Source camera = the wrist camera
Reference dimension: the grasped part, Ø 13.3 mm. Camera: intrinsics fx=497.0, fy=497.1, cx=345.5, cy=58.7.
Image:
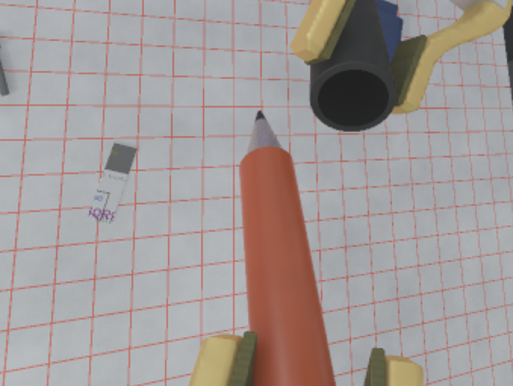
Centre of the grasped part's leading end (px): (259, 112)
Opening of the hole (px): (353, 99)
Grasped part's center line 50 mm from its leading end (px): (279, 266)
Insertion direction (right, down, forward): [-0.05, -0.53, 0.85]
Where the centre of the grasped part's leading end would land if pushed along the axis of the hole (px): (259, 111)
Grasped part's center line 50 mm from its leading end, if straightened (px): (234, 270)
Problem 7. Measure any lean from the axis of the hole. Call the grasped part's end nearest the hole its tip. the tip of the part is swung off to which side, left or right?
left
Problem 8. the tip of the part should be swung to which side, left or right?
right
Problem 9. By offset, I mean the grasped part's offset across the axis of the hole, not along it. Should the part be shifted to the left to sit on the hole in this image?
No
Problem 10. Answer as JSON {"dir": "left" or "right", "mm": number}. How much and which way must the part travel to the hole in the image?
{"dir": "right", "mm": 26.2}
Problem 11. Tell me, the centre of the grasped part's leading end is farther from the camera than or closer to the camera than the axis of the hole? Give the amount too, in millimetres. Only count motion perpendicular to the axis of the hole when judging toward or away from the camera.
Farther, 5.2 mm
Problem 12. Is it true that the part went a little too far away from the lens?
Yes
